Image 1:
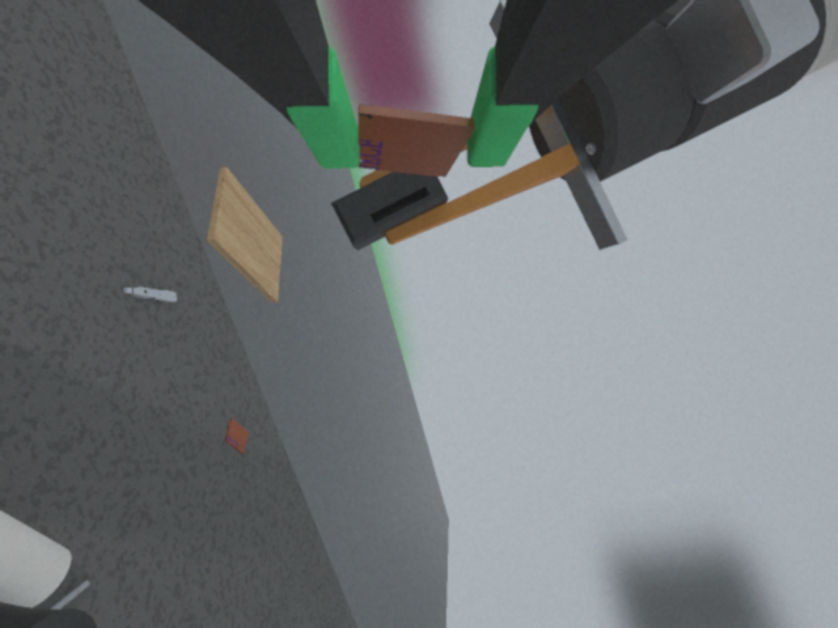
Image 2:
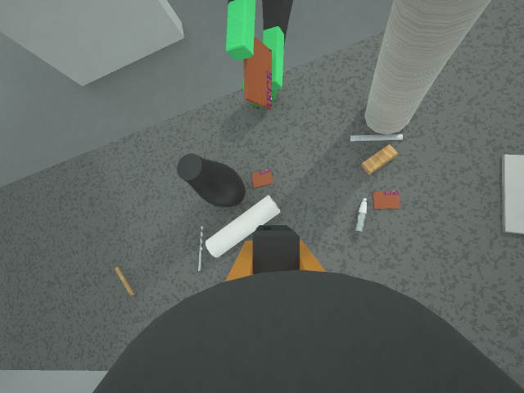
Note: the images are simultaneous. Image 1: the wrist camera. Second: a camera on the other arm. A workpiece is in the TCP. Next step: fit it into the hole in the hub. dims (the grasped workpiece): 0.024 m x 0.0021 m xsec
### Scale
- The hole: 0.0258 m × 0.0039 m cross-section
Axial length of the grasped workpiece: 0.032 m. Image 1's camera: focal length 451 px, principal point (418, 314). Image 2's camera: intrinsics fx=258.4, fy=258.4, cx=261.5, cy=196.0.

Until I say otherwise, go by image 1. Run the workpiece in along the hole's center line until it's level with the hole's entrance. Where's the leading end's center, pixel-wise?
(405, 213)
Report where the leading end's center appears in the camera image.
(402, 169)
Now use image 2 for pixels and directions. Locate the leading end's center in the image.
(259, 105)
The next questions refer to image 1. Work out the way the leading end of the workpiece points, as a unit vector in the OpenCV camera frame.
[-0.13, 0.02, 0.99]
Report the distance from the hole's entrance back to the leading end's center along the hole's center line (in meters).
0.0641
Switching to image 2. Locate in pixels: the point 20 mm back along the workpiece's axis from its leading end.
(258, 65)
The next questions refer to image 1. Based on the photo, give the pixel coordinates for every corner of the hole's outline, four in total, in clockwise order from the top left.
(369, 214), (425, 186), (429, 194), (374, 223)
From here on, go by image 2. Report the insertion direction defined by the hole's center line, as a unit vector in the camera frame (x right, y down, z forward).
[0.00, 1.00, -0.05]
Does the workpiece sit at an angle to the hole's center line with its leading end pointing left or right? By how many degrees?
0°
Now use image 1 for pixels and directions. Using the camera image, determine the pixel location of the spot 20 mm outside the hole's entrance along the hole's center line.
(398, 193)
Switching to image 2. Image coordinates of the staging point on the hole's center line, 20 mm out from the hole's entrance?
(266, 189)
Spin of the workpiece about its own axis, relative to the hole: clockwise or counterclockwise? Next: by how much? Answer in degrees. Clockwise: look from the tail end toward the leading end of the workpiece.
31° clockwise
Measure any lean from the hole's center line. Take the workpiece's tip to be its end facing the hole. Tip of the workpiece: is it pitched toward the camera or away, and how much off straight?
Away, 7°
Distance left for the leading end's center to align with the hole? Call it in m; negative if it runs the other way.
-0.0041
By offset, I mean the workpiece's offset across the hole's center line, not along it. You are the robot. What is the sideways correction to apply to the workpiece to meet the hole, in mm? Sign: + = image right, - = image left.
+4.1 mm
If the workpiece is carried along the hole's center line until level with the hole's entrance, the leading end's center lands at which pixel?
(258, 227)
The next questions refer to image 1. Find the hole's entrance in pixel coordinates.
(399, 204)
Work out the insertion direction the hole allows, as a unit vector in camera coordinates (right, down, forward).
[-0.02, -0.03, 1.00]
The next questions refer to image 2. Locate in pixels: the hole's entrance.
(266, 227)
